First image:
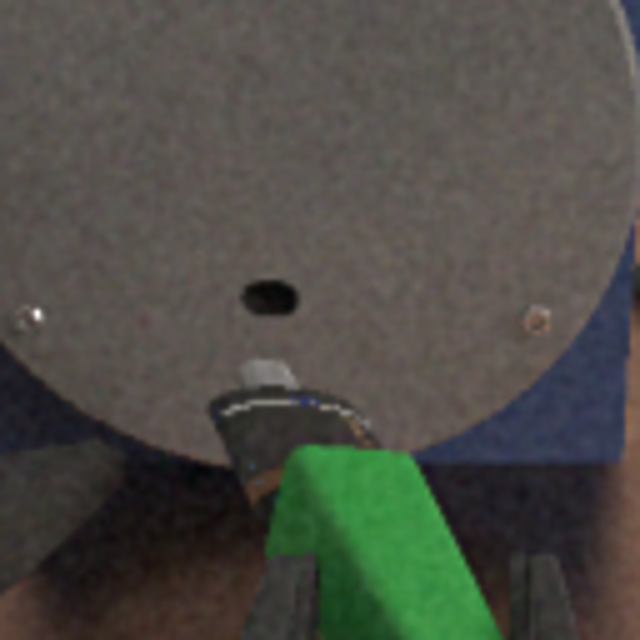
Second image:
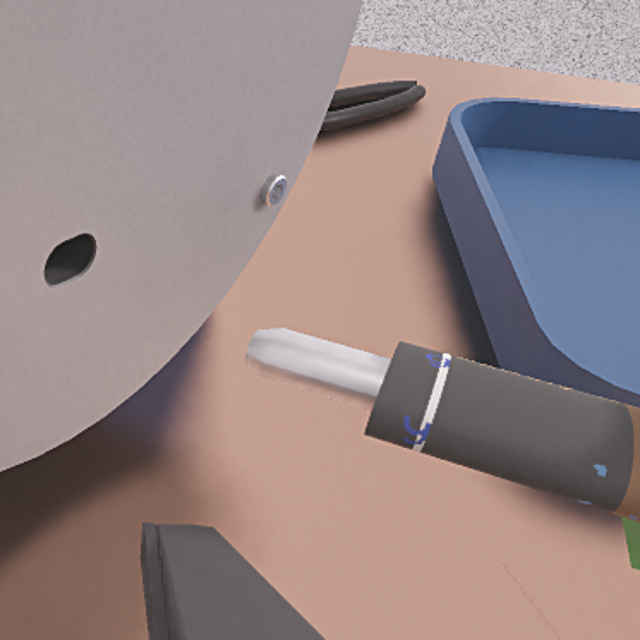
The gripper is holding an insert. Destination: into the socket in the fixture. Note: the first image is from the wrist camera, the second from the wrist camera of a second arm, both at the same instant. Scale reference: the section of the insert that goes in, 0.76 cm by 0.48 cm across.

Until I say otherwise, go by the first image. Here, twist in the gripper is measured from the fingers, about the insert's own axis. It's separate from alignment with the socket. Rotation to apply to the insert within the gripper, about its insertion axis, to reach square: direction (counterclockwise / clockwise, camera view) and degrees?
counterclockwise, 15°

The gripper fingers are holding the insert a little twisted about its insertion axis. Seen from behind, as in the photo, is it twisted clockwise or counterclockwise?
Clockwise

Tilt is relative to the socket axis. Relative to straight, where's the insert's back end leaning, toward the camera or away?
It's leaning toward the camera.

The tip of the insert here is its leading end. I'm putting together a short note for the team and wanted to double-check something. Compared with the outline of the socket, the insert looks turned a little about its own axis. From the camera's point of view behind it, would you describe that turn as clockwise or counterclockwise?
Clockwise

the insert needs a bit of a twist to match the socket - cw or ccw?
ccw

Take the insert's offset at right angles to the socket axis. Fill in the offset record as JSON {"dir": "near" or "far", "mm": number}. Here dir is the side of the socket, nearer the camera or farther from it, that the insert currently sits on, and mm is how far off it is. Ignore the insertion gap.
{"dir": "near", "mm": 1.3}

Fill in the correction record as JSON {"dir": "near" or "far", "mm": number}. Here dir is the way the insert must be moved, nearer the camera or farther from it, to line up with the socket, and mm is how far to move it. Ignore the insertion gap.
{"dir": "far", "mm": 1.3}

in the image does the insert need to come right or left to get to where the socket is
left

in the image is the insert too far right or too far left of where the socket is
too far right

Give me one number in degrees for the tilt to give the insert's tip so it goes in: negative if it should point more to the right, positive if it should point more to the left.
-19°
